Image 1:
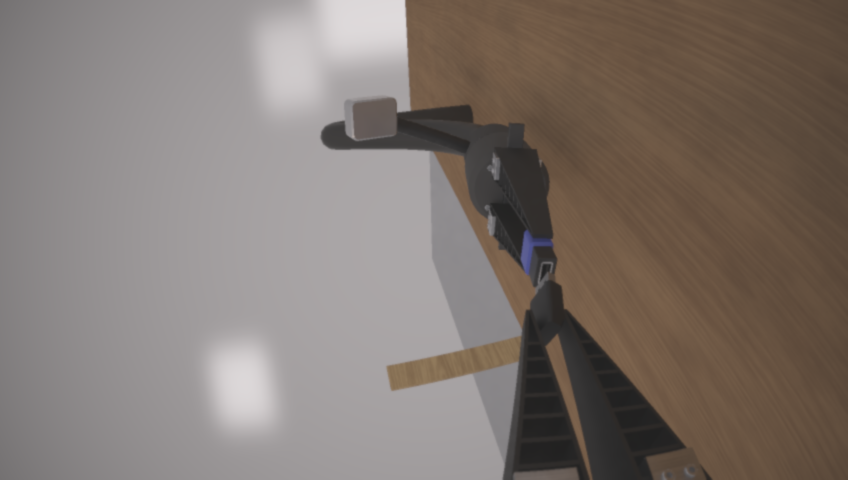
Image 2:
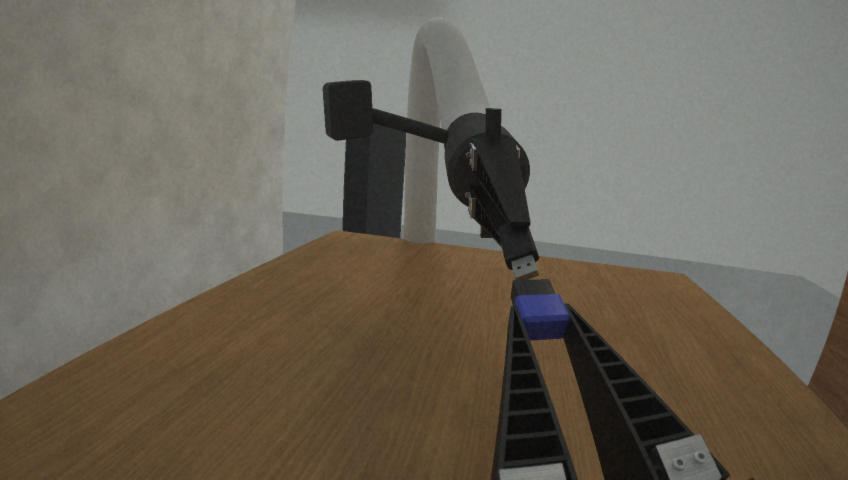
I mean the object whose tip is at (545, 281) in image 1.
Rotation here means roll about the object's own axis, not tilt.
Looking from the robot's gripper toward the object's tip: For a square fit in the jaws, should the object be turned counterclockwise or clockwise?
Counterclockwise

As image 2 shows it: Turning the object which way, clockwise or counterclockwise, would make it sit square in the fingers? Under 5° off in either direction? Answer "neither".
Clockwise

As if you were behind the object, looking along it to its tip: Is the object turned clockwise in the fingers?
Yes

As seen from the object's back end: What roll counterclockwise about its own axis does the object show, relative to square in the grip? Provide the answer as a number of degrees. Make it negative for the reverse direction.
-24.3
